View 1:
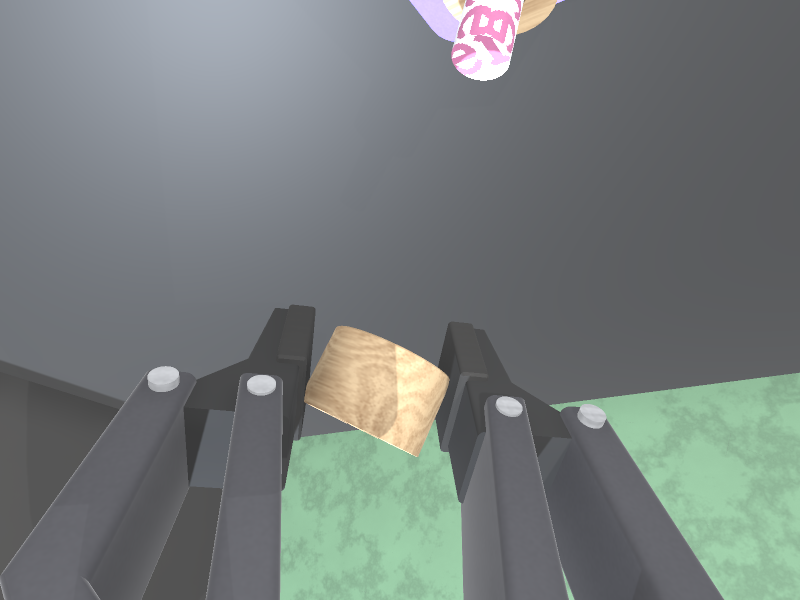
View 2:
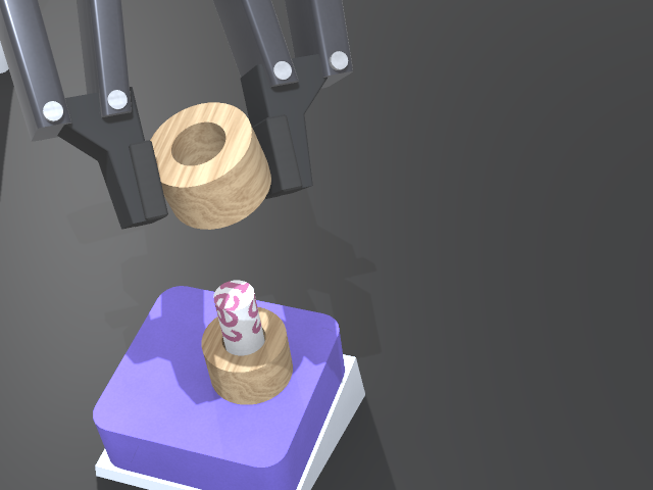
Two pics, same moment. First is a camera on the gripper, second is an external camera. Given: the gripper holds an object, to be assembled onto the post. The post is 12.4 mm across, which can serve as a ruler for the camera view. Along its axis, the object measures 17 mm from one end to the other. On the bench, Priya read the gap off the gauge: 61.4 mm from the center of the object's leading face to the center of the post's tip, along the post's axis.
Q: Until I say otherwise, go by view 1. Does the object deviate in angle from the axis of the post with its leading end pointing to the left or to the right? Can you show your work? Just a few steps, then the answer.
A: Leading end at [393, 354]
10 mm back along its center line: [372, 398]
If it were straight, that would be at [381, 401]
The difference has a component of 9.2 px to the left
At about 4.82 px/mm, that's 9.2 / 4.82 = 1.9 mm
Its tail end leans asin(1.9 / 10) = 11° that way, so its leading end points to the right
Answer: Right
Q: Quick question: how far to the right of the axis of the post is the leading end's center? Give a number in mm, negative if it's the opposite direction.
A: -2.6
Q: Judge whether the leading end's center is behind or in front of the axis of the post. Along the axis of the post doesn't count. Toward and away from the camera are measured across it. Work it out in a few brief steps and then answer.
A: View 1: leading end at [393, 354], post at [480, 58]
View 2: leading end at [220, 187], post at [233, 295]
Let g be the gap along the axis, d the offset away from view 1's camera, and s the offset to the right in view 1
s ≈ -2.6 mm
In view 1 it looks 58.9 mm out along the axis: 0.73 g + 0.68 d + 0.01 s = 58.9
In view 2 it looks 27.1 mm out along the axis: 0.69 g - 0.7 d + 0.19 s = 27.1
Solving: g = 61.2 mm, d = 20.9 mm
Answer: Behind
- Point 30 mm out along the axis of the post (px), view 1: [449, 181]
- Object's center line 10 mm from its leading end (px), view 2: [207, 161]
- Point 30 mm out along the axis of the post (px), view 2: [217, 224]
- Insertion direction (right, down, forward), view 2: [0.11, 0.70, 0.71]
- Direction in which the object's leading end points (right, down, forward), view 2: [0.26, 0.59, 0.76]
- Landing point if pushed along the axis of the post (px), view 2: [255, 343]
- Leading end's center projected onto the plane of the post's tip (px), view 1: [453, 117]
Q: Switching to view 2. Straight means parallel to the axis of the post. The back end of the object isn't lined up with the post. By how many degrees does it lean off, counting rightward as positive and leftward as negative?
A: -10°
